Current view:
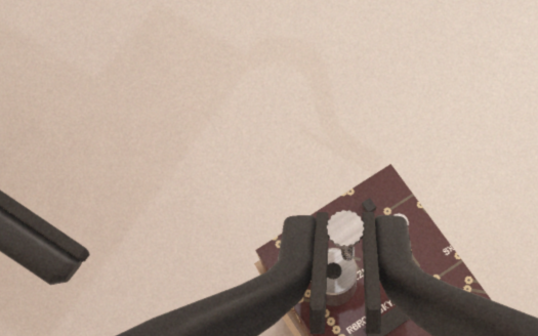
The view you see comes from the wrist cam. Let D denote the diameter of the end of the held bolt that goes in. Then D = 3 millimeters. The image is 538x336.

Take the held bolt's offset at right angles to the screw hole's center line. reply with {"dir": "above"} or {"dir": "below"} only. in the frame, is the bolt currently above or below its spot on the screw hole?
{"dir": "above"}
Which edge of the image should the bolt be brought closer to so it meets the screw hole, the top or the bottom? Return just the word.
bottom
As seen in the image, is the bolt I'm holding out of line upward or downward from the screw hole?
upward
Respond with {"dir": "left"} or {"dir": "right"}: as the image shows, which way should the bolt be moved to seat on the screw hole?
{"dir": "left"}
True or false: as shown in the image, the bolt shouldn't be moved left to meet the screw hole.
False
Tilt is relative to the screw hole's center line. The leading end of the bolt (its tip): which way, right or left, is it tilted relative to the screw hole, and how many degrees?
Right, 2°
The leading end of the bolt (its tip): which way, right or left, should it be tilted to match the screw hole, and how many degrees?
Left, 2°
